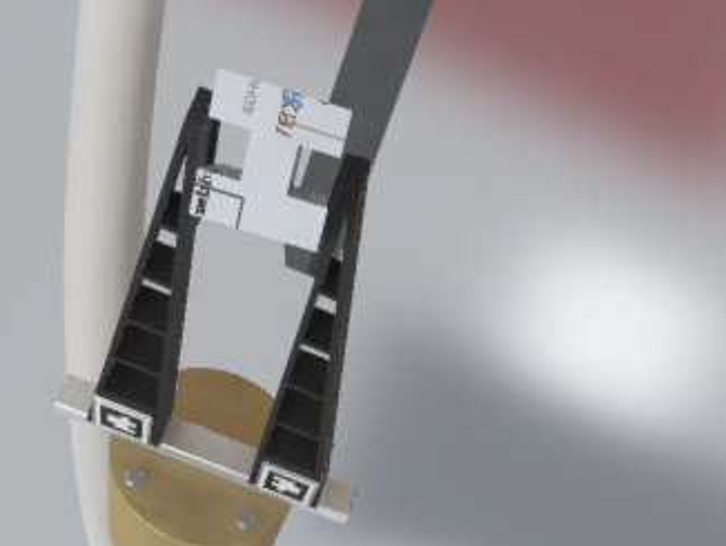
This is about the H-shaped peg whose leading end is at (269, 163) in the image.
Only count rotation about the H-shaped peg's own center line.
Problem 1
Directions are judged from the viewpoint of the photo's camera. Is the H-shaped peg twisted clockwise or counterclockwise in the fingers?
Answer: counterclockwise
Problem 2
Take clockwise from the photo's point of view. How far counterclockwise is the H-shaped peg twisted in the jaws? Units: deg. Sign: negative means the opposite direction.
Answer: 6
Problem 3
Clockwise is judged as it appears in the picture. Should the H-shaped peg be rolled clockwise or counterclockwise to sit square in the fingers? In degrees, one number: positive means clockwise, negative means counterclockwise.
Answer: 6
